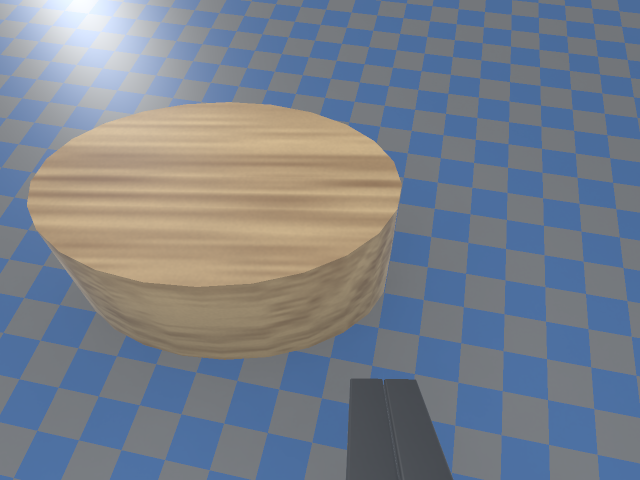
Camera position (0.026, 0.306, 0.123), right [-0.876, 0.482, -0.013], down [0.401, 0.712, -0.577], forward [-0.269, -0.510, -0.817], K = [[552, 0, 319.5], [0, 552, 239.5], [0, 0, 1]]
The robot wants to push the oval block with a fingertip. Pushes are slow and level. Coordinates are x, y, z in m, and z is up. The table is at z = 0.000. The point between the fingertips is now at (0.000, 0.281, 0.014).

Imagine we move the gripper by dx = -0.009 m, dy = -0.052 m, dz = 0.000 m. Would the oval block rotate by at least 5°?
Yes

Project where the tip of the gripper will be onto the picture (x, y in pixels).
(299, 212)

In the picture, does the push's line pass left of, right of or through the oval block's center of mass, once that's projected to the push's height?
Right of it

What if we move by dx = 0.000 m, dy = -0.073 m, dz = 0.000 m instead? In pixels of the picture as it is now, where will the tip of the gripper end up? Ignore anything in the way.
(232, 172)
